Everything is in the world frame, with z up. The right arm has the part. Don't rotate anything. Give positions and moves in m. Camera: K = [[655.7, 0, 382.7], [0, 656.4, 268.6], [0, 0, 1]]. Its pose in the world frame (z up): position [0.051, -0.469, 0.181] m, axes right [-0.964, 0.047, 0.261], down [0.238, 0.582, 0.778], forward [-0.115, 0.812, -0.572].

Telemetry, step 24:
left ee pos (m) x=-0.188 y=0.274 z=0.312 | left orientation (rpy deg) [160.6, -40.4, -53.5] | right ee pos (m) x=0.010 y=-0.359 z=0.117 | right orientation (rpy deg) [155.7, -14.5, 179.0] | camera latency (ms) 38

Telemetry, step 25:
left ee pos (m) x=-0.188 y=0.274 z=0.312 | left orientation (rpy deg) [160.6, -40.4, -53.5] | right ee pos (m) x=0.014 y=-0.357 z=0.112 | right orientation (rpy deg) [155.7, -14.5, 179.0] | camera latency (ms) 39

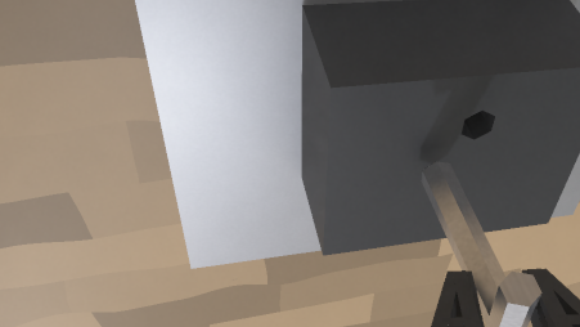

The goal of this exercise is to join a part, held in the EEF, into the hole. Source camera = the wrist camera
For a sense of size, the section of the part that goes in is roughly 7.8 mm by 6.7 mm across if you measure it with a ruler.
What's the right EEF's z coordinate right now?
0.112
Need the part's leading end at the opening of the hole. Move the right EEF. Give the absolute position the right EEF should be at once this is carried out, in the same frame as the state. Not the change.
x=0.003 y=-0.365 z=0.108
